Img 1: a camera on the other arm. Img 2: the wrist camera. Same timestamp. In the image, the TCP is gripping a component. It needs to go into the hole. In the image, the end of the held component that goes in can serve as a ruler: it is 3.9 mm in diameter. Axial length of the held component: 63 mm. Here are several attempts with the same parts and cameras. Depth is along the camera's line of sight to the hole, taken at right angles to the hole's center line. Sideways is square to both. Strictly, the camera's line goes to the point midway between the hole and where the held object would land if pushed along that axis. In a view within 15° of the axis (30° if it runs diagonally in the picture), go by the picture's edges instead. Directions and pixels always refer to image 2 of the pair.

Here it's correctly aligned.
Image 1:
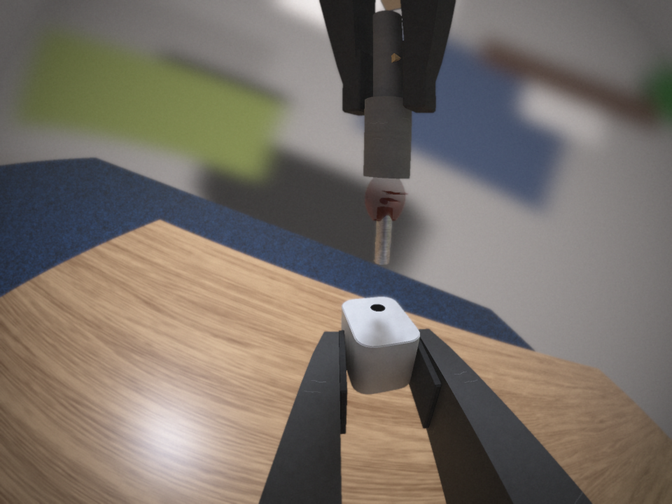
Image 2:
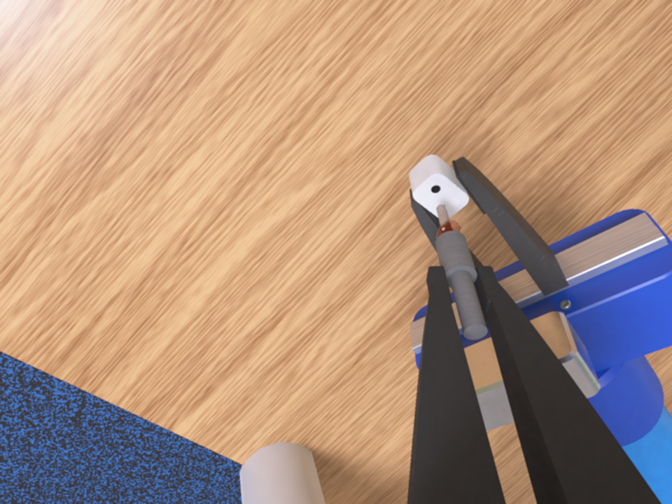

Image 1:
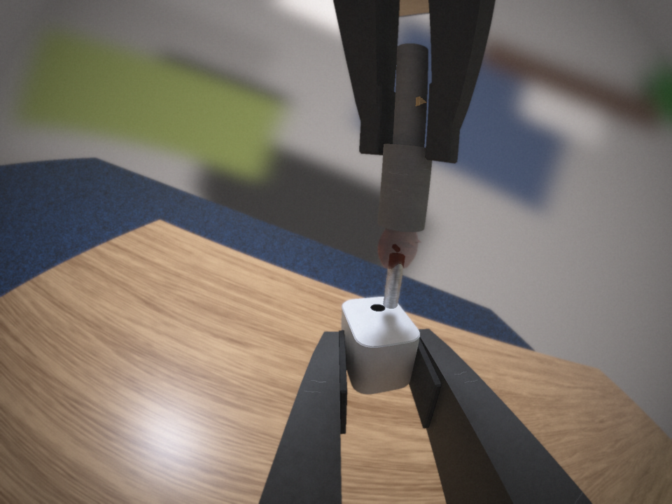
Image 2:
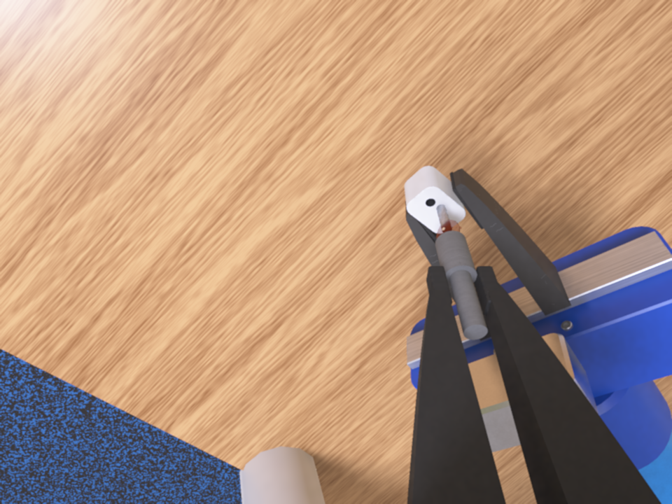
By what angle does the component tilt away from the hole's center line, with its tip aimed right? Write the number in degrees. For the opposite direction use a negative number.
-2
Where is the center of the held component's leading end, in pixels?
[440, 207]
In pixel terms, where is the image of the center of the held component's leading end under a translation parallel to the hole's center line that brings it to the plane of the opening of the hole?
[440, 204]
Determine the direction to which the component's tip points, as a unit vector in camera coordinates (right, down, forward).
[0.01, -0.66, 0.75]
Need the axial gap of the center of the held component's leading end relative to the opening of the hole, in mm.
2.6

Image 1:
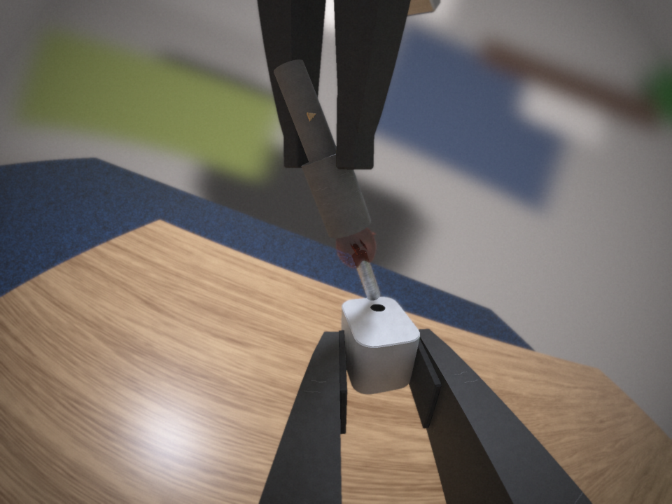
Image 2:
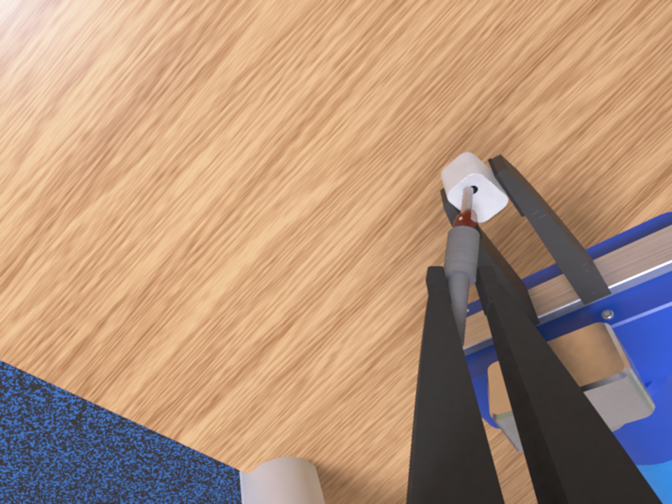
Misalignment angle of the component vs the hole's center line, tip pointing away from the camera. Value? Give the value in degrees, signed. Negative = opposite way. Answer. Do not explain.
-9
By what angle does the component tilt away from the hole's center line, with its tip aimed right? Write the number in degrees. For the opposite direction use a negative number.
19
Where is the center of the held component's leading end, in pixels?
[468, 189]
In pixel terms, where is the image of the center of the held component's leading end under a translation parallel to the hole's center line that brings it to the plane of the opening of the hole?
[467, 186]
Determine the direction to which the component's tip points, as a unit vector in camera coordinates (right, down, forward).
[0.23, -0.83, 0.51]
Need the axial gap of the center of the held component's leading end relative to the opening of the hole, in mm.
2.1

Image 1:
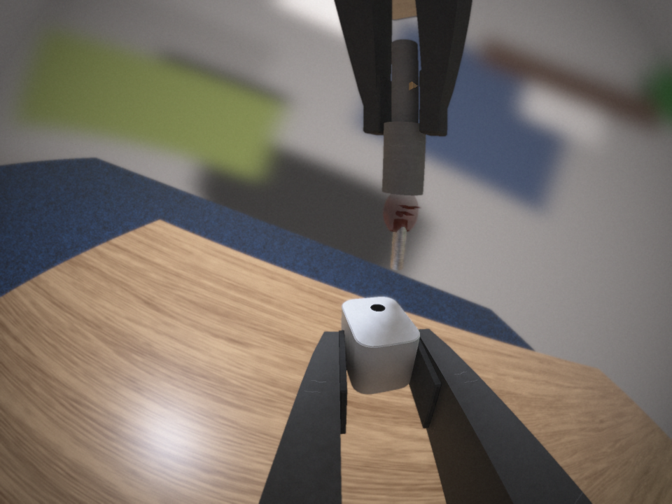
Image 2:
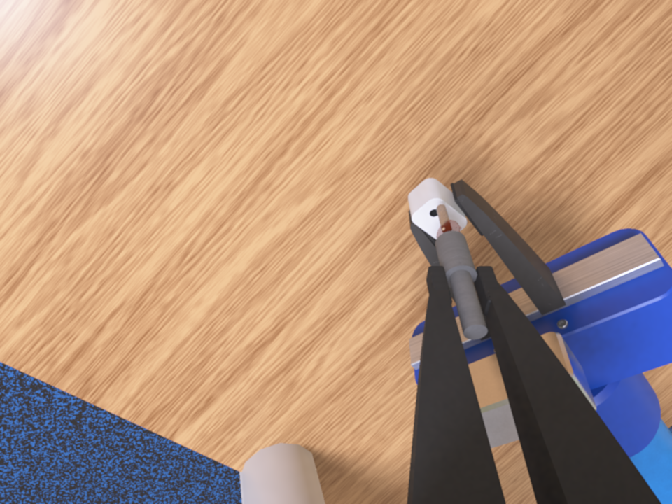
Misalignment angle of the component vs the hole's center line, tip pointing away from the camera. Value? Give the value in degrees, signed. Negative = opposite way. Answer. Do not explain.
0
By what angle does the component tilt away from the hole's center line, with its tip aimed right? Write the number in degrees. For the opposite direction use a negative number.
0
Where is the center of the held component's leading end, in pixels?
[440, 207]
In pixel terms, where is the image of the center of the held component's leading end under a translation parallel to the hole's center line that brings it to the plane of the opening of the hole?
[437, 195]
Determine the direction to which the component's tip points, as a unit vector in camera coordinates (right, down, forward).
[0.01, -0.66, 0.75]
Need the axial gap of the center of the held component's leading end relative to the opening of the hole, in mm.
9.1

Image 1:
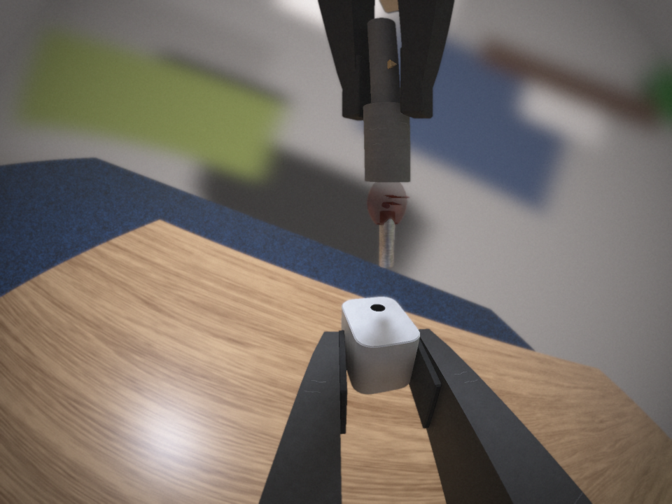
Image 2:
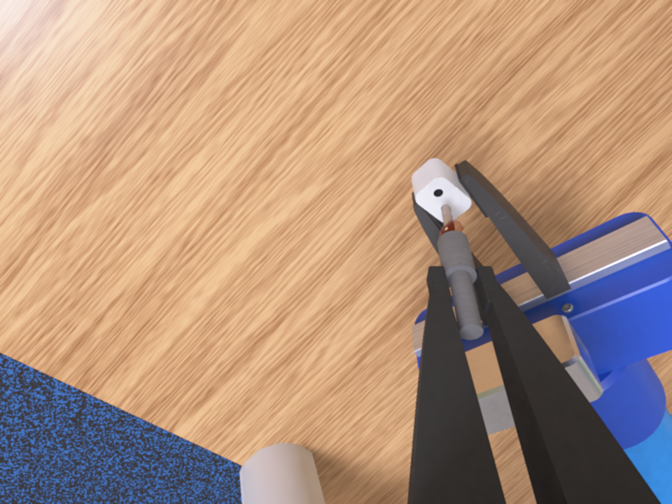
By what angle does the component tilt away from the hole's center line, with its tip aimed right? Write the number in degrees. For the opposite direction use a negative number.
3
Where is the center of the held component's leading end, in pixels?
[445, 207]
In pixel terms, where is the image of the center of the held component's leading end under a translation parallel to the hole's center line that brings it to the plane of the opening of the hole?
[440, 190]
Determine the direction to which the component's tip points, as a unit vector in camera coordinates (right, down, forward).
[0.05, -0.66, 0.75]
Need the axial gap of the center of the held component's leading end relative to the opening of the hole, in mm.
12.4

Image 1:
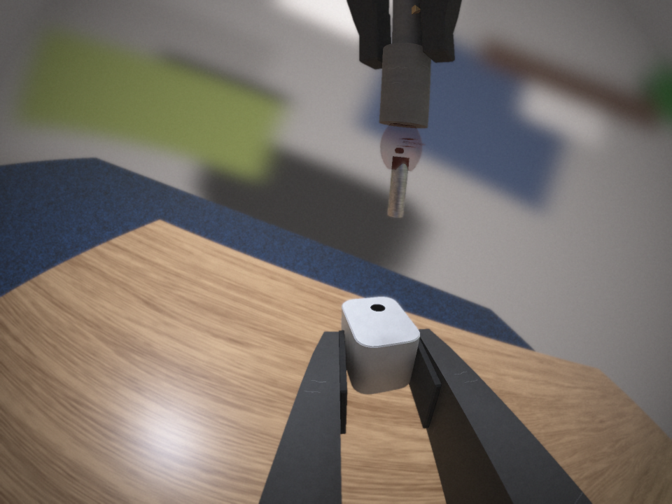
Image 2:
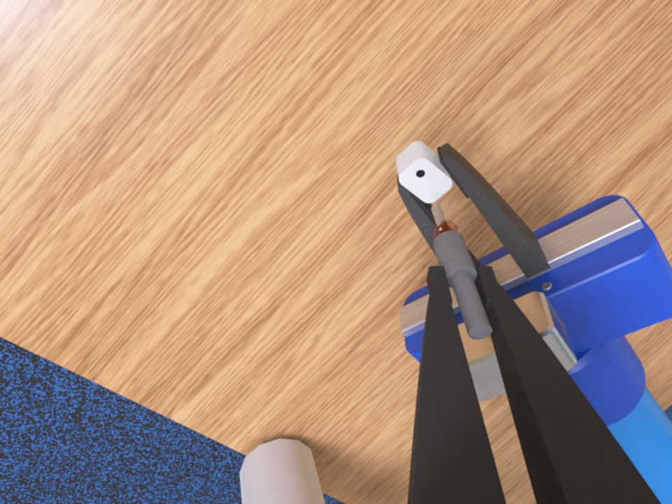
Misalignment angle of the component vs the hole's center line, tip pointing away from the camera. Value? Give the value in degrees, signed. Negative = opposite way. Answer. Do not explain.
-1
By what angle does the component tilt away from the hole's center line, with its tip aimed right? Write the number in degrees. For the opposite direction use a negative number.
-3
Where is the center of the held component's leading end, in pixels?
[436, 208]
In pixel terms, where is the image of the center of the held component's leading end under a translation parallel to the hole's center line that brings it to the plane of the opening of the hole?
[426, 173]
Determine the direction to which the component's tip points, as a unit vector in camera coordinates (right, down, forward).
[-0.05, -0.66, 0.75]
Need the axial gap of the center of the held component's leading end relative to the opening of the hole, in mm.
26.0
